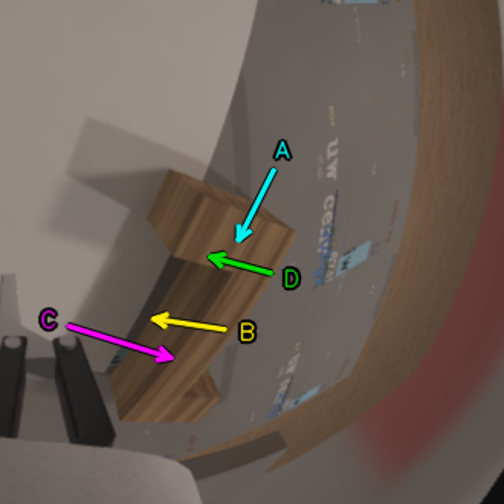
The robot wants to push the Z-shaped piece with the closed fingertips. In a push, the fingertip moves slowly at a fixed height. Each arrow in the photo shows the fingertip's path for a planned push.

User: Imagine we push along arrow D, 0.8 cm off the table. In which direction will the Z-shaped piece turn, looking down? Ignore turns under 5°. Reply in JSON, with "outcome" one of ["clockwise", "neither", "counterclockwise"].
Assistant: {"outcome": "counterclockwise"}
